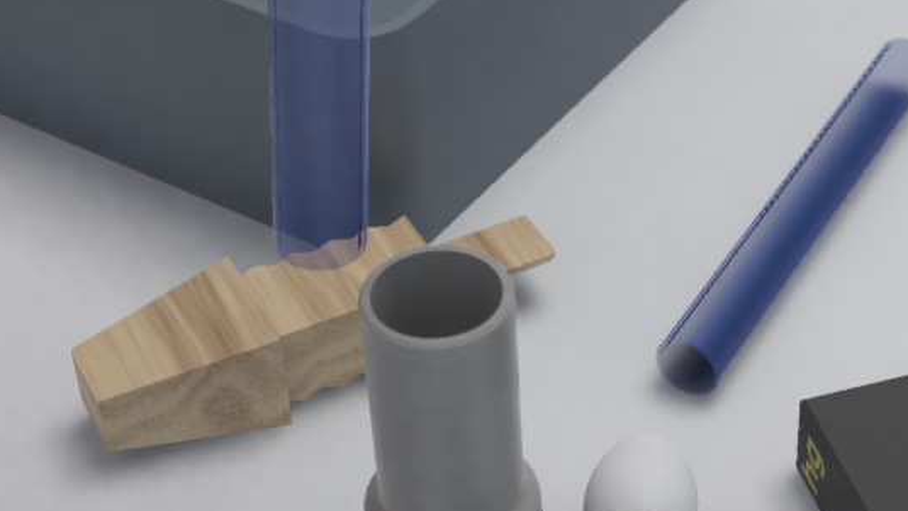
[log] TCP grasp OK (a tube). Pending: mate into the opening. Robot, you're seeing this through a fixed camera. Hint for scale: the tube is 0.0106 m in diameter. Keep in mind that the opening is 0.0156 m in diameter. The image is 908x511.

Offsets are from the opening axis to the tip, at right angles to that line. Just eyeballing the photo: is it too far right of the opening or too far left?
It's too far left.
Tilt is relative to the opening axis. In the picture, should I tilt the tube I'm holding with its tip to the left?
No
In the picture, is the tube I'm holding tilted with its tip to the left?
Yes
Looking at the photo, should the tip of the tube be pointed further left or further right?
It should be pointed further right.
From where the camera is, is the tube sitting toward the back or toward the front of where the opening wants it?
back
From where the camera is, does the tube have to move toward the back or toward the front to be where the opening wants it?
front
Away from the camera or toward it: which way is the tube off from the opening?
away
